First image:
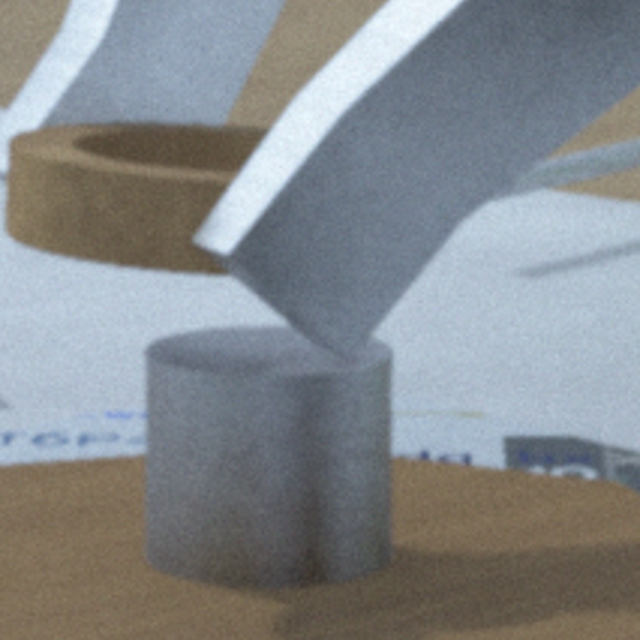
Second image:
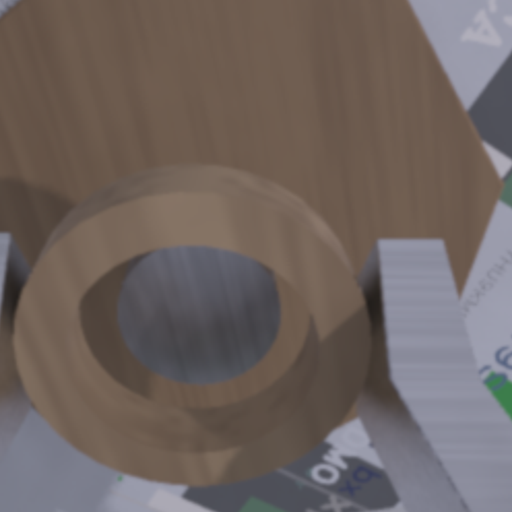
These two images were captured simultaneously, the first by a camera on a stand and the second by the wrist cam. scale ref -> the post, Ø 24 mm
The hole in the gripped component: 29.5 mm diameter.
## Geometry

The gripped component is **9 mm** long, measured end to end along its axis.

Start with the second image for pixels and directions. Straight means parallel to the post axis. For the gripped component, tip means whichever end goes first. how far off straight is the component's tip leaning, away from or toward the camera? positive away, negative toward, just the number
-4°

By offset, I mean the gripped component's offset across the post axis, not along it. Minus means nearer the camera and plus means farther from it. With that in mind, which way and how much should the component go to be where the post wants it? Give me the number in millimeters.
+5.5 mm

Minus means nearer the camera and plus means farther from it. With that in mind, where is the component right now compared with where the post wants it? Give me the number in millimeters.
-5.5 mm

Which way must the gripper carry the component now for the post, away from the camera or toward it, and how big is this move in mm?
Away from the camera, 5.5 mm.
